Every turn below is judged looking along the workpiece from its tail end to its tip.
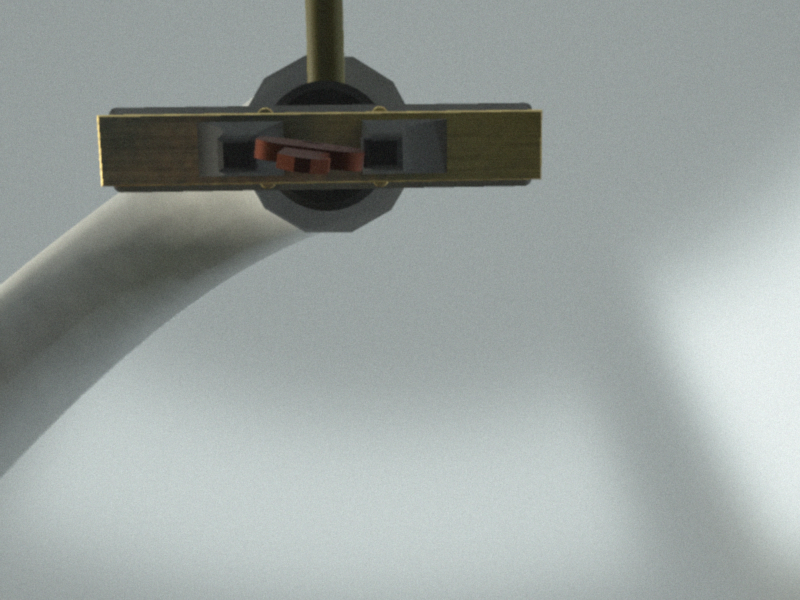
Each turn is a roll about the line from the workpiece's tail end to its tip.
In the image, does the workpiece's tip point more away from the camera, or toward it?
Toward

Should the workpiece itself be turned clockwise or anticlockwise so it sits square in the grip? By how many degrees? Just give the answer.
Clockwise, 8.1°

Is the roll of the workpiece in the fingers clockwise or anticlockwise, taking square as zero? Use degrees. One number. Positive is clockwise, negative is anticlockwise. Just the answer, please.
-8.1
